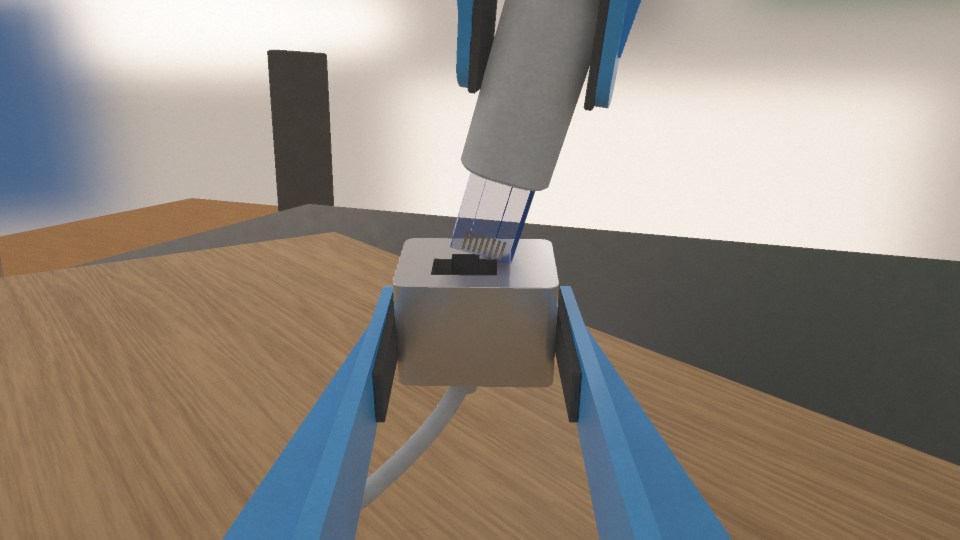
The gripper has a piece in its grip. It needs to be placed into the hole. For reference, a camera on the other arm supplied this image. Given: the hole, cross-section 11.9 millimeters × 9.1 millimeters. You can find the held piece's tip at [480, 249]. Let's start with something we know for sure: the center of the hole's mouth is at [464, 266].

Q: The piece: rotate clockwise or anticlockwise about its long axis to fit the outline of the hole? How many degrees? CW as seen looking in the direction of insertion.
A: anticlockwise, 1 deg

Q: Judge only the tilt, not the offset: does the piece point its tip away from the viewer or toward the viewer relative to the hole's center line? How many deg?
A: toward, 1 deg

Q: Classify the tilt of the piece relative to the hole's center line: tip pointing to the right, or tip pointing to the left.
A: left

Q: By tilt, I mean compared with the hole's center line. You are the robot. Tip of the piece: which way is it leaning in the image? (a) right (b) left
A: b

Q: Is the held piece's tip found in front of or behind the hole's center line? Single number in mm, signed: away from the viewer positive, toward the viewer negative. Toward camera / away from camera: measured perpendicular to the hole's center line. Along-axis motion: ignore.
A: 4
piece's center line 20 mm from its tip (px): [512, 148]
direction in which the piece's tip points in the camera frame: [-0.27, 0.87, 0.41]
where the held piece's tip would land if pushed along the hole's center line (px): [480, 258]
